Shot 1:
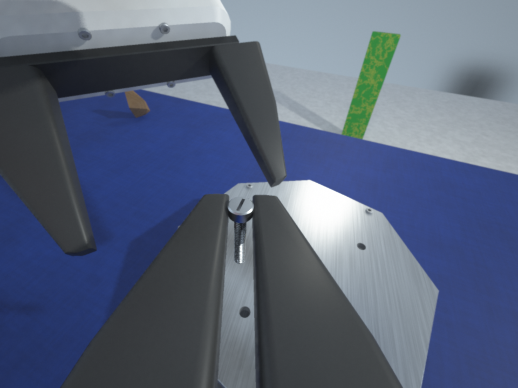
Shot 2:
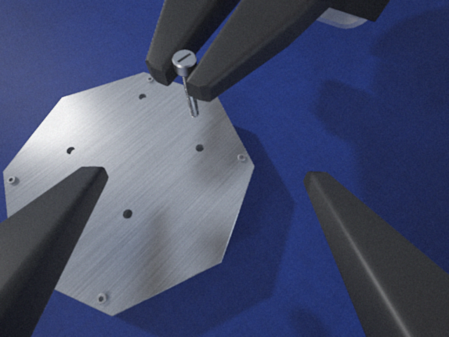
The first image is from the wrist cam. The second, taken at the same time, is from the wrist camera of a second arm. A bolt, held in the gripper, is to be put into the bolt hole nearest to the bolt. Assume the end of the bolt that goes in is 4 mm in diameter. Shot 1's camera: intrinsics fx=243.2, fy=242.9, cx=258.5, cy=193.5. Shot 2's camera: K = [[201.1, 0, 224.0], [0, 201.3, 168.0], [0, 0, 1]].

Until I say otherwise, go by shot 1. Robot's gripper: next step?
Move the bolt 0.0027 m to the right and 0.0016 m nearer to the camera. Then push it straight in.
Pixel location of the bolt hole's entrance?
(244, 312)
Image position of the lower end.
(239, 259)
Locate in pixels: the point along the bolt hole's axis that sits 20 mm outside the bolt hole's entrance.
(245, 291)
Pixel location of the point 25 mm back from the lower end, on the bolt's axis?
(240, 213)
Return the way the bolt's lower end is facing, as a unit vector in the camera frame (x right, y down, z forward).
[-0.07, 0.74, 0.67]
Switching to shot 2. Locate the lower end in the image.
(194, 114)
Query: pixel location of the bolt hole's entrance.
(199, 147)
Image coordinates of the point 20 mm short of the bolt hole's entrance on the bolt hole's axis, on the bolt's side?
(196, 132)
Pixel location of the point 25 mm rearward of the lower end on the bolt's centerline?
(186, 67)
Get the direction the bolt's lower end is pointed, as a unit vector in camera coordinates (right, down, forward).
[-0.02, 0.36, 0.93]
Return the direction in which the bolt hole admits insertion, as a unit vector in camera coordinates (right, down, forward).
[-0.02, 0.34, 0.94]
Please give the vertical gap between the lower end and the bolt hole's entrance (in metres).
0.0404 m
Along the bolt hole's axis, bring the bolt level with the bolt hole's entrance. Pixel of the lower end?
(202, 151)
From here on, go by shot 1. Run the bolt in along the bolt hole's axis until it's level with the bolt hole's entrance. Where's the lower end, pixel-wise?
(239, 308)
